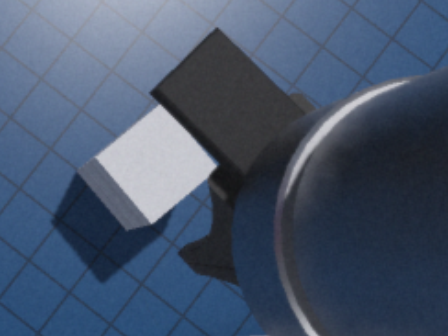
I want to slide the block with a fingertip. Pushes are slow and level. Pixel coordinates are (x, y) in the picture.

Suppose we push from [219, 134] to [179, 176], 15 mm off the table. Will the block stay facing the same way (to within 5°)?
No
